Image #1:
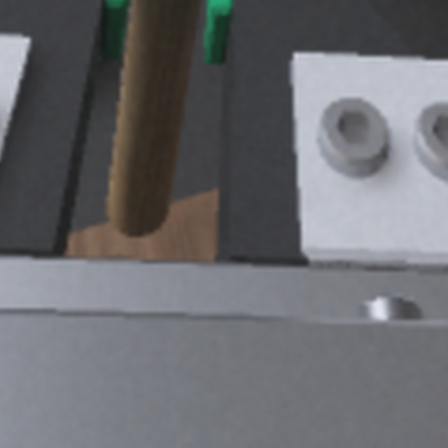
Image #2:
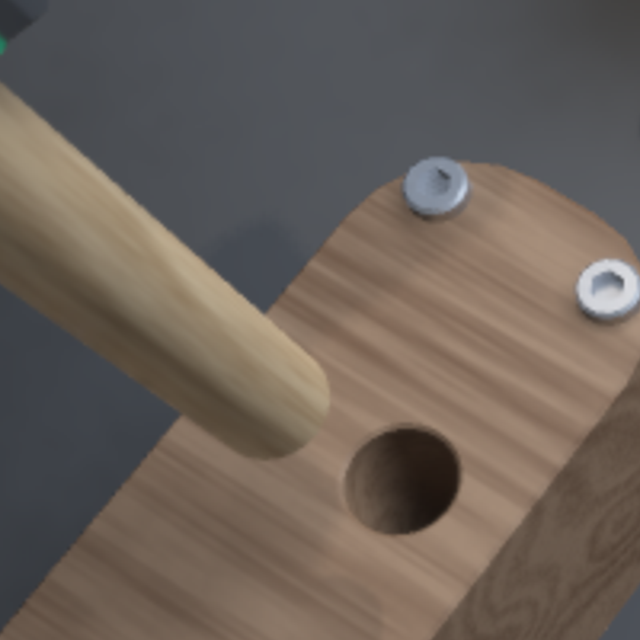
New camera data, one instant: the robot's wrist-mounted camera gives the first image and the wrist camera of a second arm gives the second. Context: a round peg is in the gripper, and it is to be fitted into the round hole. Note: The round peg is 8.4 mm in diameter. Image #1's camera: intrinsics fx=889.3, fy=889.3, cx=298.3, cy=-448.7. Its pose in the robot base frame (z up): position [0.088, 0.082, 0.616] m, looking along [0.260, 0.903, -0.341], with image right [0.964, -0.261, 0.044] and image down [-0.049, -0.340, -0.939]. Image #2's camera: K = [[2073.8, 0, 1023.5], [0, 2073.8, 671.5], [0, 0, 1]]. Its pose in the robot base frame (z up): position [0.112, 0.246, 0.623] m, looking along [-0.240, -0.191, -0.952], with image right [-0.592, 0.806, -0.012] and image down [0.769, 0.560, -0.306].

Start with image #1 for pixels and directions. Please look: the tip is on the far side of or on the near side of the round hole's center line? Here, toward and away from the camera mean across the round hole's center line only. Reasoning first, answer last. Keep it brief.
Image #1: tip at [138, 204], round hole at [114, 292]
Image #2: tip at [270, 402], round hole at [400, 479]
Let g be the gap along the axis, d the offset away from image #1's camera, and s the offset to the right in image #1
s ≈ 3.7 mm
In image #1 it looks 8.5 mm out along the axis: 0.51 g + 0.86 d - 0.02 s = 8.5
In image #2 it looks 9.3 mm out along the axis: 0.48 g - 0.86 d - 0.19 s = 9.3
Solving: g = 18.8 mm, d = -1.2 mm
Answer: Near side
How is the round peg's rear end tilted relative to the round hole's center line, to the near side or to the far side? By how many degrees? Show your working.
Tip at [138, 204]
30 mm back along its center line: [162, 31]
If it were straight, that would be at [134, 36]
The difference has a component of 2.2 px to the far side
At about 6.81 px/mm, that's 2.2 / 6.81 = 0.3 mm
Its rear end leans asin(0.3 / 30) = 1° that way, so its tip points to the near side
Answer: 1° to the far side
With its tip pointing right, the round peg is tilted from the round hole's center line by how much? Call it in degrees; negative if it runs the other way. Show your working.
Tip at [138, 204]
30 mm back along its center line: [162, 31]
If it were straight, that would be at [134, 36]
The difference has a component of 27.9 px right
At about 8.29 px/mm, that's 27.9 / 8.29 = 3.4 mm
Its rear end leans asin(3.4 / 30) = 7° that way, so its tip points left
Answer: -7
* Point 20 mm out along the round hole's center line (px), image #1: [110, 194]
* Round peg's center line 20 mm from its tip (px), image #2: [129, 289]
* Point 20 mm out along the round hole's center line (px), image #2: [314, 366]
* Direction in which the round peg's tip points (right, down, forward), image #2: [0.07, 0.22, 0.97]
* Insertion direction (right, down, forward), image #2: [0.01, 0.31, 0.95]
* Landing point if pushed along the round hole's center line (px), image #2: [356, 505]
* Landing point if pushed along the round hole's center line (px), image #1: [141, 295]
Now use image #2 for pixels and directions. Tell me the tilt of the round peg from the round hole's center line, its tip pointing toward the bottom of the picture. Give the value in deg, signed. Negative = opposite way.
-5
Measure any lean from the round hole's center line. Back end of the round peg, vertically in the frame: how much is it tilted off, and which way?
5°, down
